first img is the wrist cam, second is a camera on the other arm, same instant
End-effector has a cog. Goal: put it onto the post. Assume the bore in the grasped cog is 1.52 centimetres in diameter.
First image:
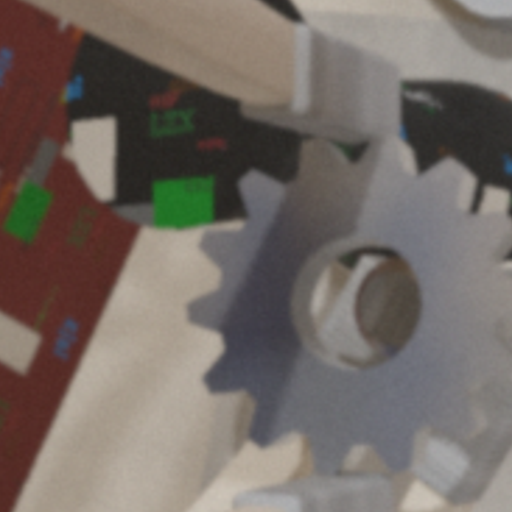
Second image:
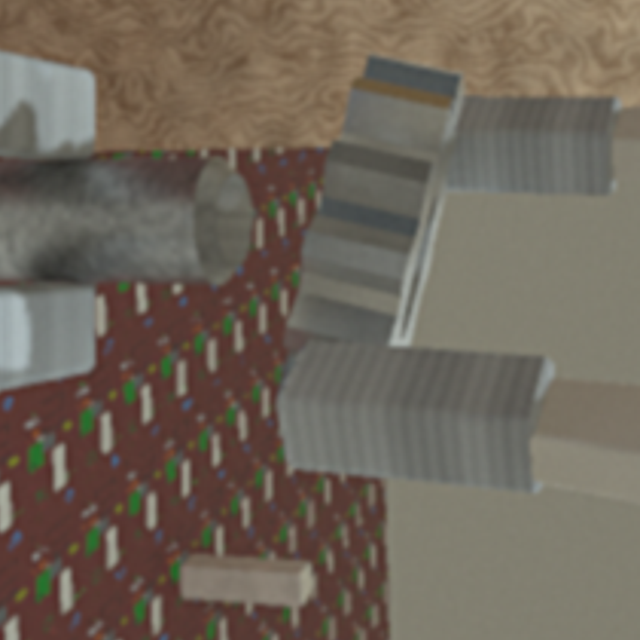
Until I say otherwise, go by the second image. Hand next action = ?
Tilt the cog's back end 13.3° up in the image and 11.5° towards the camera, pivoting on its leading end. Move the cog 2.5 mm up in the image and 1.4 mm towards the camera. Then slide it straight on.
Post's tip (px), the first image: x=392, y=308
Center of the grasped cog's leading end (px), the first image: x=373, y=307
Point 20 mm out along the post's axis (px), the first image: x=307, y=305
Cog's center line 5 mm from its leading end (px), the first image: x=364, y=305
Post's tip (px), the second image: x=235, y=220
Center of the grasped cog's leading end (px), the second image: x=329, y=245
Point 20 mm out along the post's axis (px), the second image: x=422, y=220
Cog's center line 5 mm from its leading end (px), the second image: x=377, y=257
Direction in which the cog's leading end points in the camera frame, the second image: [-0.96, -0.23, 0.18]
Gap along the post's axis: 9.9 mm
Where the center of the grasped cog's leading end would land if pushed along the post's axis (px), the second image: x=240, y=245
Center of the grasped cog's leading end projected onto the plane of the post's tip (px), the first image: x=412, y=309
